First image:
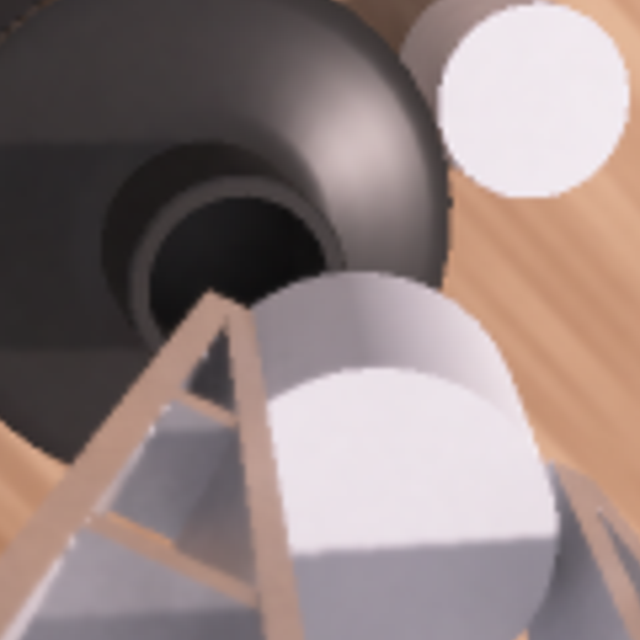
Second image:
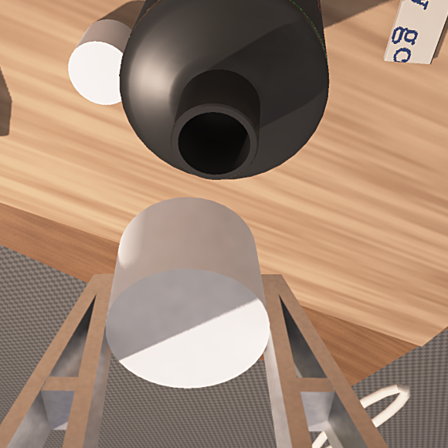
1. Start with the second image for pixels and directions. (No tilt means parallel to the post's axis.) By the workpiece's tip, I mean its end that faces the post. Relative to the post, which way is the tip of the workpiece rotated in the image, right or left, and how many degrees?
Left, 6 degrees
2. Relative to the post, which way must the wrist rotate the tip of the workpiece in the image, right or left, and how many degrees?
Right, 6 degrees
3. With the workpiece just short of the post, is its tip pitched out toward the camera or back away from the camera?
Back away from the camera
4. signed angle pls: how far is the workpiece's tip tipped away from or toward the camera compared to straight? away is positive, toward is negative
+10°
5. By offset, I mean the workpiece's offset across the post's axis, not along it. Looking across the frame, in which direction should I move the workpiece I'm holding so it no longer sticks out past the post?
To the right.
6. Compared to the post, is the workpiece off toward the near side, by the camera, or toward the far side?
Toward the near side, 1 mm.
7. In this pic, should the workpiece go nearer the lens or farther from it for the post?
Farther
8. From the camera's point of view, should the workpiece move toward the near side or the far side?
Toward the far side.
